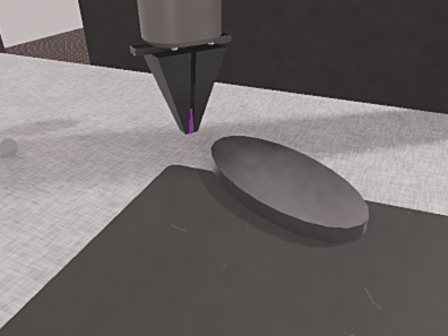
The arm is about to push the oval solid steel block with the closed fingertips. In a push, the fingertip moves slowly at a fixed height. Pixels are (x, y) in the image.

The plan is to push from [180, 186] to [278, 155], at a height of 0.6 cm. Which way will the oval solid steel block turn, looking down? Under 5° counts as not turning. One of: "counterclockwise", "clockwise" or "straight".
clockwise
